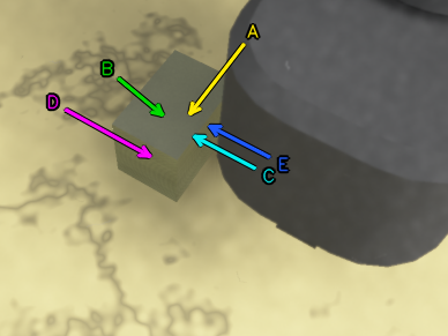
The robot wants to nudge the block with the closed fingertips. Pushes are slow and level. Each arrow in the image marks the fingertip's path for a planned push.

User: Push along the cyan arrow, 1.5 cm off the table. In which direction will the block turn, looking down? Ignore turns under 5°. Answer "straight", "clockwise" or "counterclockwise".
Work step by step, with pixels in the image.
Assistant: The push goes from [254, 168] to [194, 136].
In the image, it goes mostly left.
The center of mass is at [175, 125].
The push's line passes through the center of mass.
Pushing left, through the center of mass, slides it with almost no turn.
Answer: straight
